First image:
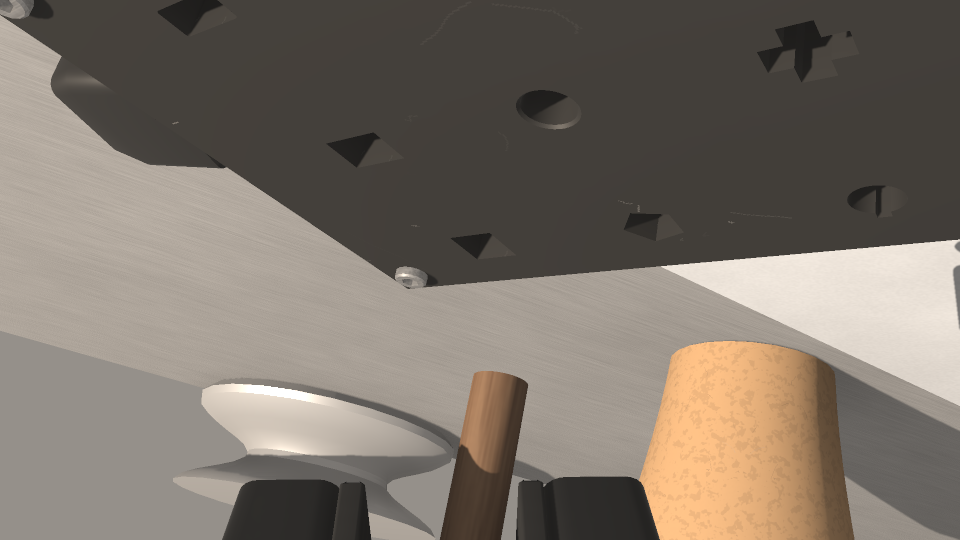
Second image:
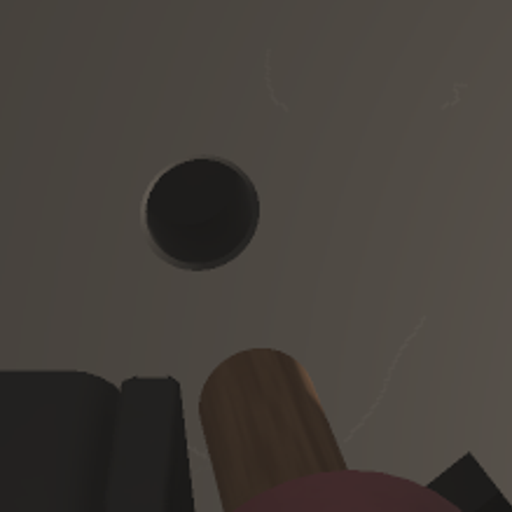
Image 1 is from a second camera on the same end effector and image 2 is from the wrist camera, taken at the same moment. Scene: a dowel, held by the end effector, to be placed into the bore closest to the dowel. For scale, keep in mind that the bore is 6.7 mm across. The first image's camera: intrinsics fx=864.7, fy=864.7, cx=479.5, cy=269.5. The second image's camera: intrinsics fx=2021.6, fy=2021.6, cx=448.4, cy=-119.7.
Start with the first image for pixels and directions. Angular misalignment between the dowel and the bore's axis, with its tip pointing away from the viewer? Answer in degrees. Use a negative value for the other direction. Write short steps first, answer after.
Tip at (500, 380)
10 mm back along its center line: (481, 481)
If it were straight, that would be at (481, 481)
The difference has a component of 0.0 px toward the viewer
At about 1.83 px/mm, that's 0.0 / 1.83 = 0.0 mm
Its rear end leans asin(0.0 / 10) = 0° that way
Answer: 0
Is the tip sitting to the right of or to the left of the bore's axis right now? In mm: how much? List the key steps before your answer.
Tip at (500, 380), bore at (548, 110)
Gap along the axis ≈ 32.0 mm
Pushed straight in, it lands at (553, 111)
Its miss has a component of 5.0 px to the right
Scale that way ≈ 8.87 px/mm
Offset = 5.0 / 8.87 = 0.6 mm
Answer: Right, 0.6 mm
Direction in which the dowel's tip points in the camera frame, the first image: [0.19, -0.90, 0.39]
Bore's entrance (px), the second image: (200, 213)
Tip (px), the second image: (257, 404)
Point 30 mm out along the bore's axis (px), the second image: (263, 389)
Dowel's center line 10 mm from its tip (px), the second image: (286, 492)
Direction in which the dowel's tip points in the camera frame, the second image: [-0.22, -0.12, 0.97]
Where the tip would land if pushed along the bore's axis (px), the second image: (191, 212)
